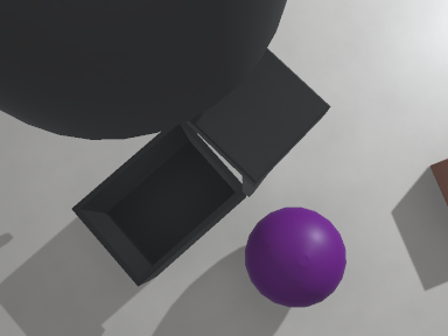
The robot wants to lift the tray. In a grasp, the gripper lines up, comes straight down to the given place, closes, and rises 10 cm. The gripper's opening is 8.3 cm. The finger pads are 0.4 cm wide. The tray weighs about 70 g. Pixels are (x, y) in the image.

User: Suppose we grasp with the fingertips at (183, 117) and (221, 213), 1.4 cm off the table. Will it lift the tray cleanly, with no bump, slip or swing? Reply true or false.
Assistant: false
